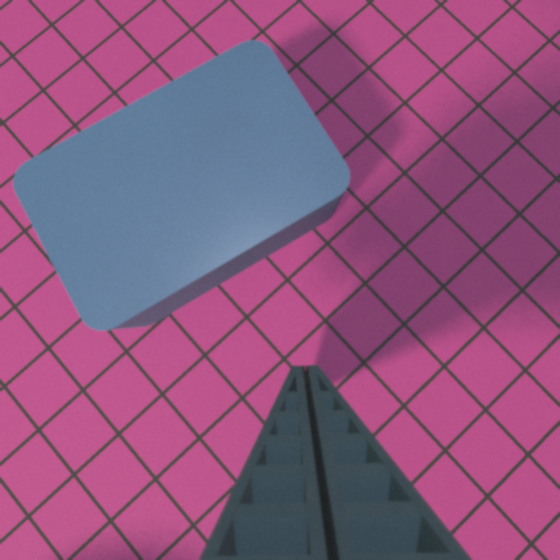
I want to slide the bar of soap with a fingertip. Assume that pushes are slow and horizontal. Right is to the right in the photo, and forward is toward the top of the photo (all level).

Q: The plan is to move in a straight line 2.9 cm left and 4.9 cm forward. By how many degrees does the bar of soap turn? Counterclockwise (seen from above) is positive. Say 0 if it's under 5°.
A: 0
